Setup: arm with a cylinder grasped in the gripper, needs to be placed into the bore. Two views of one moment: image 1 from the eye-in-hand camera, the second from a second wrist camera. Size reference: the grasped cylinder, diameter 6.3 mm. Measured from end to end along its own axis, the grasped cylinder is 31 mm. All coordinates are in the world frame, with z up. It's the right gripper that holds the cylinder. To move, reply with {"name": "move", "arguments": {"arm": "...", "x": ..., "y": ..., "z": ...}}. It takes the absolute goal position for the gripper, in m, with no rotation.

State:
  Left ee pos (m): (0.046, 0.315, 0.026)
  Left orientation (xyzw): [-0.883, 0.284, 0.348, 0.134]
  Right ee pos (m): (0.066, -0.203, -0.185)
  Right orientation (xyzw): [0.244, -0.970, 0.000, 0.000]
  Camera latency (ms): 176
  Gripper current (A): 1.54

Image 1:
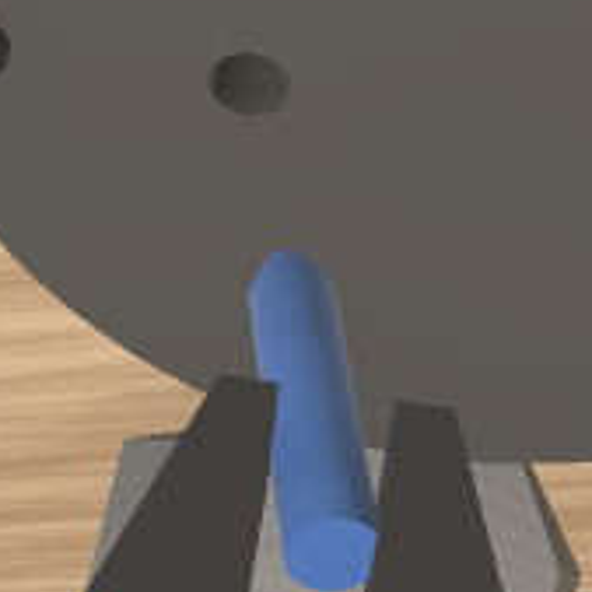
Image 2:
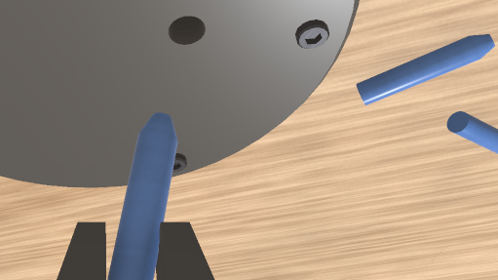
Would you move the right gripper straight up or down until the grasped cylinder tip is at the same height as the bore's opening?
{"name": "move", "arguments": {"arm": "right", "x": 0.066, "y": -0.203, "z": -0.205}}
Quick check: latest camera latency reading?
176 ms
